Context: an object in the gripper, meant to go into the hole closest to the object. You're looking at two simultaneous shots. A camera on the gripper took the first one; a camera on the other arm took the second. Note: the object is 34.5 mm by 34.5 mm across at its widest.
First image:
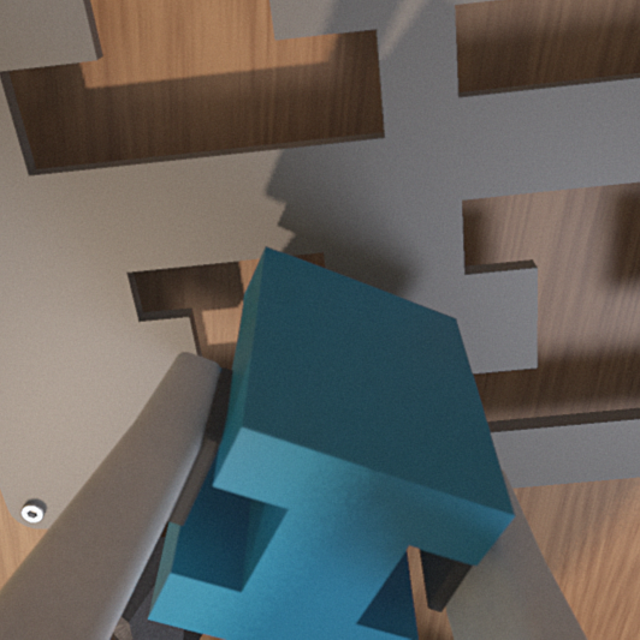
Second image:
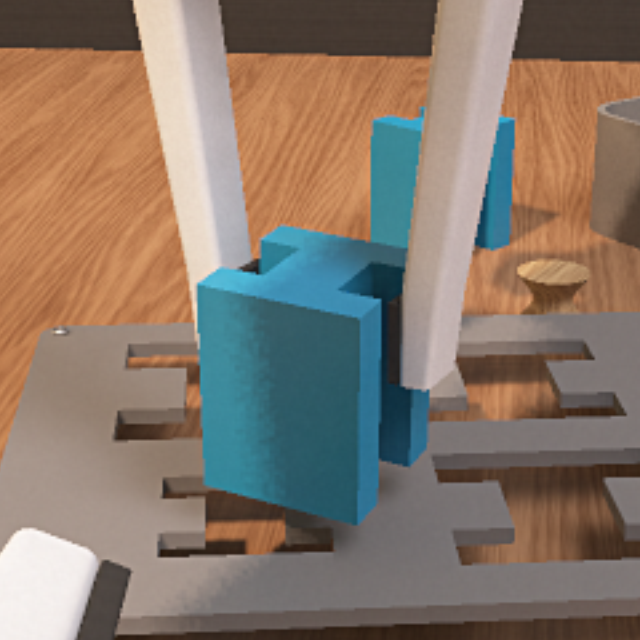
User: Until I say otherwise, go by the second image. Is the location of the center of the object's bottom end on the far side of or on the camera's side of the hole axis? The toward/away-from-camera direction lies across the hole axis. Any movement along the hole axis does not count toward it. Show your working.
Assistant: The second image: leading end at (318, 466), hole at (244, 512)
The first image: leading end at (321, 362), hole at (240, 348)
Let g be the gap along the axis, d the offset away from the second image's camera, and s the offset to the right in the second image
s ≈ 15.5 mm
In the second image it looks 9.1 mm out along the axis: 0.88 g + 0.47 d - 0.01 s = 9.1
In the first image it looks -0.1 mm out along the axis: 0.51 g - 0.82 d - 0.26 s = -0.1
Solving: g = 9.8 mm, d = 1.3 mm
=> Far side
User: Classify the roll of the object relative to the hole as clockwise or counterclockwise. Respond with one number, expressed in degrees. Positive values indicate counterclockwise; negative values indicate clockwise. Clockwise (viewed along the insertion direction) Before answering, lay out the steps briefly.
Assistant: Across its leading end, its midline runs from (245, 447) to (393, 485)
Matched to the hole, that would run from (235, 468) to (400, 463)
So it's rolled about 30° clockwise
=> -30
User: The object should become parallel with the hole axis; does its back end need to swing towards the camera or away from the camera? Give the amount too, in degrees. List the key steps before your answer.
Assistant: If it were straight, the object would be seen about 63° from end-on
It's seen about 60° from end-on
Its back end leans 63 - 60 = 3° towards the camera, so its leading end points away from the camera
=> Away, 3 degrees
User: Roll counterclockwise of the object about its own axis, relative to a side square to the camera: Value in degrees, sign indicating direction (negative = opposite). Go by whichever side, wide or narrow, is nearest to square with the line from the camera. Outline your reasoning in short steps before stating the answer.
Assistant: Across its leading end, its midline runs from (245, 447) to (393, 485)
Square to the camera, that would run from (235, 466) to (401, 465)
So it's rolled about 27° clockwise
=> -27
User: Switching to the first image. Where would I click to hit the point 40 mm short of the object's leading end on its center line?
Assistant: (323, 541)
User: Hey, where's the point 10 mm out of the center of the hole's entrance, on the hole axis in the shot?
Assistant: (234, 376)
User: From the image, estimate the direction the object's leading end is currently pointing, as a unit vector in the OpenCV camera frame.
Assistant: [-0.02, -0.49, 0.87]
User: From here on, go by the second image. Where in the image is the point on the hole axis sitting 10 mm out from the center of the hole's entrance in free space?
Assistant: (243, 470)
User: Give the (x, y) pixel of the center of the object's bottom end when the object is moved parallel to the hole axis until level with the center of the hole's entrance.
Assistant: (318, 507)
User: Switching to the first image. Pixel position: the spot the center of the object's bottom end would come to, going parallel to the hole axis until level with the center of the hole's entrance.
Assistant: (322, 334)
